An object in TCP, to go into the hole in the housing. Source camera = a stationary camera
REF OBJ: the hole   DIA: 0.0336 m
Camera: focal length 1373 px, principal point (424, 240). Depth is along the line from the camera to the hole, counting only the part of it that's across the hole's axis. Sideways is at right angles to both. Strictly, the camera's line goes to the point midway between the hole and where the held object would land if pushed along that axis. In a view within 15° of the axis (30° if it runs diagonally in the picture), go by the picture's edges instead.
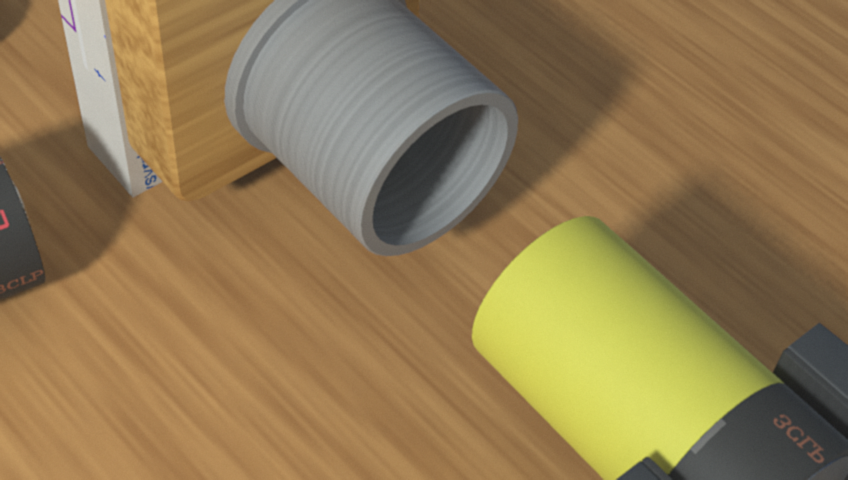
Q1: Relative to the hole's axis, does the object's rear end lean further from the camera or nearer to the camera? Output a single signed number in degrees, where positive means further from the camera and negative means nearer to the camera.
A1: -1

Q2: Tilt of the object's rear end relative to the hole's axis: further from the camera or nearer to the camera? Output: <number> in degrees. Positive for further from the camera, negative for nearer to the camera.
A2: -1

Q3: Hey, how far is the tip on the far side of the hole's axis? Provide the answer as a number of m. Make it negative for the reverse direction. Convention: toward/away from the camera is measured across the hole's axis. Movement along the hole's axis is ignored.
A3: 0.0042
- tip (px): (539, 285)
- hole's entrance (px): (441, 176)
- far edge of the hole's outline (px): (469, 204)
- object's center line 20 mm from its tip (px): (614, 357)
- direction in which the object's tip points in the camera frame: [-0.63, -0.62, 0.47]
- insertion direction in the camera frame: [-0.64, -0.62, 0.45]
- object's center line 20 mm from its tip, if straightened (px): (615, 357)
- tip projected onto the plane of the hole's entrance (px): (441, 192)
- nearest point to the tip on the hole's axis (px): (541, 270)
